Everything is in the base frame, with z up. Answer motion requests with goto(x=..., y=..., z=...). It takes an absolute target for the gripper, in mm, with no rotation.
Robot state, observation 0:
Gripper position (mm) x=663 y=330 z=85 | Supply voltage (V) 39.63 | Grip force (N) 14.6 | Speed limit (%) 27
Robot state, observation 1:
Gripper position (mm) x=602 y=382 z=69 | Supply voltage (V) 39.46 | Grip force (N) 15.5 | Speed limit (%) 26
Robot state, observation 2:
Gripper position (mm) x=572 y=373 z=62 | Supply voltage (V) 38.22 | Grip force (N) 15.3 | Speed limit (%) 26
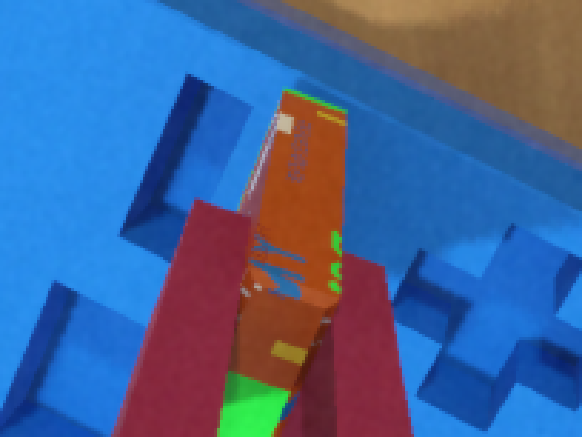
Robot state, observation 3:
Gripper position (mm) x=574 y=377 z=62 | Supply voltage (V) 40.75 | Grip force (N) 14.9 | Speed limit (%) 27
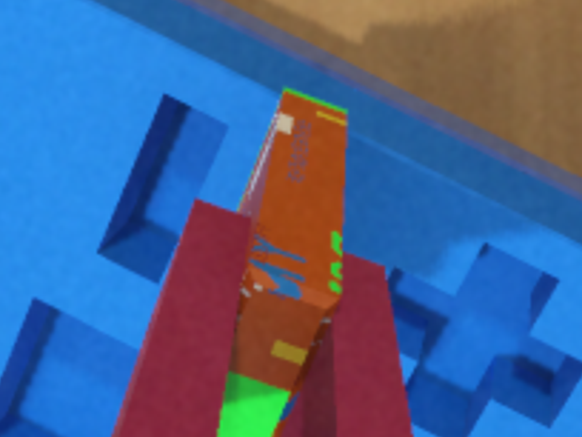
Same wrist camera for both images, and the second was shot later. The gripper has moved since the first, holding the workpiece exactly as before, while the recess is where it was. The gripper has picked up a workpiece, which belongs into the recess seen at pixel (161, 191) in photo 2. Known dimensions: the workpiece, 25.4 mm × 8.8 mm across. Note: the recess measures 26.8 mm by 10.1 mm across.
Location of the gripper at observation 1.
x=602 y=382 z=69

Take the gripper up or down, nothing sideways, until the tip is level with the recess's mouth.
goto(x=574, y=377, z=60)

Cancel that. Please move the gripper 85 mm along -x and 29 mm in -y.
goto(x=489, y=348, z=62)
